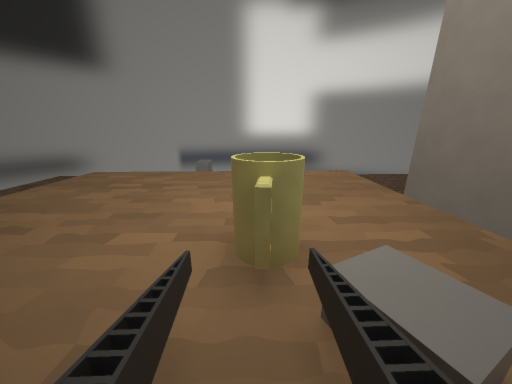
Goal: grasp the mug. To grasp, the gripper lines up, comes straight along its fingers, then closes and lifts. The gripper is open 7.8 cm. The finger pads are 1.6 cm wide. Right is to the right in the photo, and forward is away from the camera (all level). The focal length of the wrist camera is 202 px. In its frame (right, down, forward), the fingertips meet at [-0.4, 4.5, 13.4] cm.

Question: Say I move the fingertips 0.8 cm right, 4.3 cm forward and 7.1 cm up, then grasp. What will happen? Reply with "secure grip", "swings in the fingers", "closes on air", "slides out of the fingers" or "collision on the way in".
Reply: closes on air

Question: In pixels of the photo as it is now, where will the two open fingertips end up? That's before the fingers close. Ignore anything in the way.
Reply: [210, 145] and [312, 144]

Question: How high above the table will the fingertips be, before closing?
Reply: 11.6 cm

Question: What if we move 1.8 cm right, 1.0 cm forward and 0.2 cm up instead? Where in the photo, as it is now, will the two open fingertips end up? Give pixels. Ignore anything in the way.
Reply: [220, 250] and [330, 248]

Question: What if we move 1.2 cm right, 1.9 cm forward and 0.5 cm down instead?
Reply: [215, 251] and [317, 248]
